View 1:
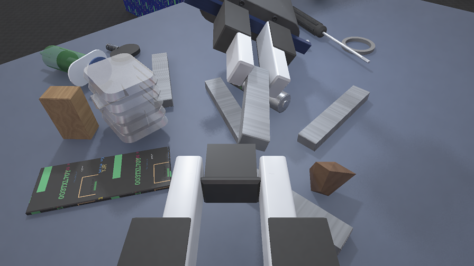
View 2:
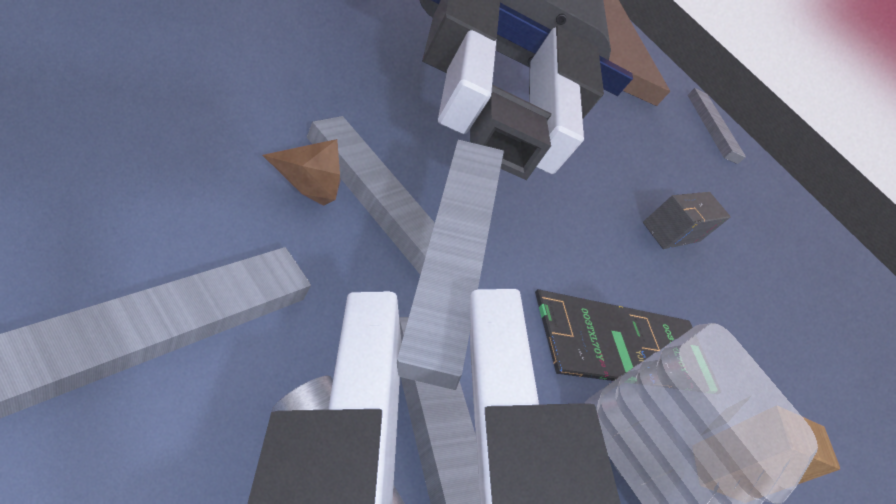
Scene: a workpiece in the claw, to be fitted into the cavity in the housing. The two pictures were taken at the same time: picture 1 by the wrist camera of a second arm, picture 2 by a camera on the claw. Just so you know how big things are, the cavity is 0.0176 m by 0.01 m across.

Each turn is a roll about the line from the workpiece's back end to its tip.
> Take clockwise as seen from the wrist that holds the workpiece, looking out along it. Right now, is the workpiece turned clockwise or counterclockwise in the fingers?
Clockwise
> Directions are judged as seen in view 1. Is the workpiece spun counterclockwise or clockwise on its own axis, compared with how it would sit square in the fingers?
Counterclockwise
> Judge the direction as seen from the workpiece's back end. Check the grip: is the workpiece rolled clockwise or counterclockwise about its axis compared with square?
Clockwise
